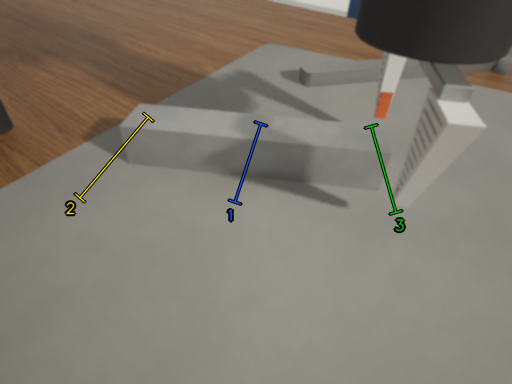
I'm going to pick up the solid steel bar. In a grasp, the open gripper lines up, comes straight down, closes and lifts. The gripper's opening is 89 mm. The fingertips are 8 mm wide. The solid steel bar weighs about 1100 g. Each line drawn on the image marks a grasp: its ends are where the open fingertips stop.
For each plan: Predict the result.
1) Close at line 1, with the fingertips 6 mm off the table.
It's held firmly, and lifts cleanly.
